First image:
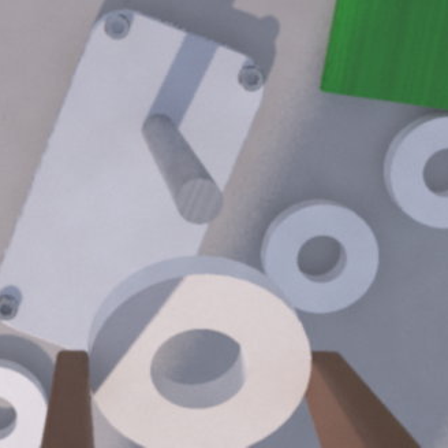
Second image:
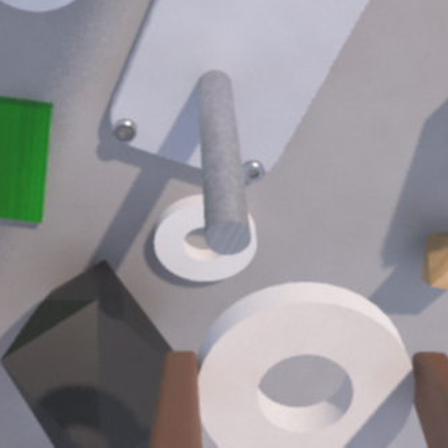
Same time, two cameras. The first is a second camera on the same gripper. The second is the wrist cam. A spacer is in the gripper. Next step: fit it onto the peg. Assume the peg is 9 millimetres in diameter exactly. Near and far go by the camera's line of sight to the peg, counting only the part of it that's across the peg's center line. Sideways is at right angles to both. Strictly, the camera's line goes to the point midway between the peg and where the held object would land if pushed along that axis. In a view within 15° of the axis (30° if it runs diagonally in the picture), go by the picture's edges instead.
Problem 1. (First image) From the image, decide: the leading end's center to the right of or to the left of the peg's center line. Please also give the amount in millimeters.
10.8 mm left
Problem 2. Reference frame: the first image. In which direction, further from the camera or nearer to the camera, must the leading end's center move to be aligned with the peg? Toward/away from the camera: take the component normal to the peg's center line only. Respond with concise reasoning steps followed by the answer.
The first image: leading end at (193, 346), peg at (199, 201)
The second image: leading end at (299, 370), peg at (228, 238)
Let g be the gap along the axis, d the offset away from the first image's camera, and s the offset to the right in the first image
s ≈ -10.8 mm
In the first image it looks 17.0 mm out along the axis: 0.37 g + 0.93 d + 0.09 s = 17.0
In the second image it looks 19.3 mm out along the axis: 0.68 g - 0.69 d + 0.23 s = 19.3
Solving: g = 36.8 mm, d = 4.7 mm
Answer: Nearer
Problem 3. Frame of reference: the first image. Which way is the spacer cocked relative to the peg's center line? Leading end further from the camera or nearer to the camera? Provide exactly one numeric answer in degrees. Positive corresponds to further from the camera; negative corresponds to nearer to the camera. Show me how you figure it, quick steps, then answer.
Leading end at (193, 346)
10 mm back along its center line: (206, 399)
If it were straight, that would be at (207, 386)
The difference has a component of 12.1 px further from the camera
At about 7.23 px/mm, that's 12.1 / 7.23 = 1.7 mm
Its tail end leans asin(1.7 / 10) = 10° that way, so its leading end points nearer to the camera
Answer: -10
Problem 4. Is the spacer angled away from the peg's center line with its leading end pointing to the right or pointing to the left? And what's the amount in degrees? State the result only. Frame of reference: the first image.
5 deg right
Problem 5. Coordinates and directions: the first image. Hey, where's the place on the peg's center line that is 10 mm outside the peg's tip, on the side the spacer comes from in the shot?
(210, 220)
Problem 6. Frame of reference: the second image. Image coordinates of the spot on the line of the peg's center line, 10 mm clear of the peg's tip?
(231, 276)
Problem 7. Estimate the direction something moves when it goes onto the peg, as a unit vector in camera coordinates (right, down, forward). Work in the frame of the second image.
[0.03, -0.48, 0.88]
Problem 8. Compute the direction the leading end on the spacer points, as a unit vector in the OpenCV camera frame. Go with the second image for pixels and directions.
[0.02, -0.30, 0.95]
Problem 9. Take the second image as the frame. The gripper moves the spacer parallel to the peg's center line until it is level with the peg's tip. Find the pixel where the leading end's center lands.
(271, 203)
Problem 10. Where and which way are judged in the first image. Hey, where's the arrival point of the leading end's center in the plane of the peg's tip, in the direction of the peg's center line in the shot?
(158, 246)
